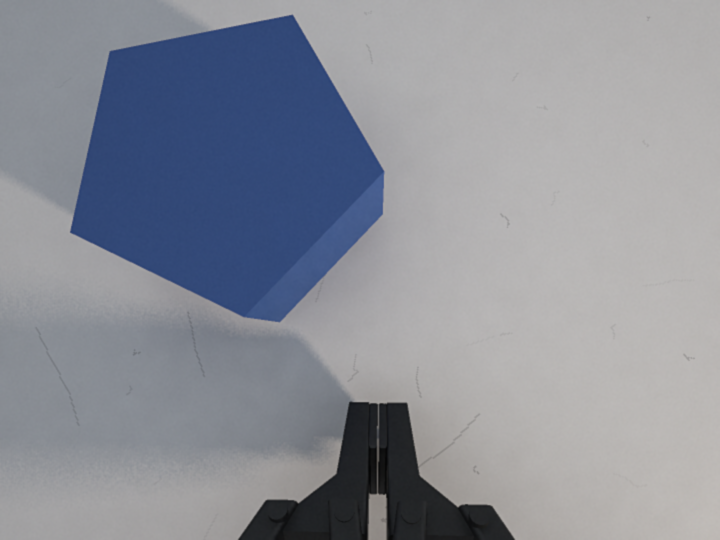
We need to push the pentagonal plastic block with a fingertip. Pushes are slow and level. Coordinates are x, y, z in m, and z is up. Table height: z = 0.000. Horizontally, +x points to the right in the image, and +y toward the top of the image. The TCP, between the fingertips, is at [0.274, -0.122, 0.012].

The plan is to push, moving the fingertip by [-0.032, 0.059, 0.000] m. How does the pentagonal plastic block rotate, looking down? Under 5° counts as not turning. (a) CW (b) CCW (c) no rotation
c
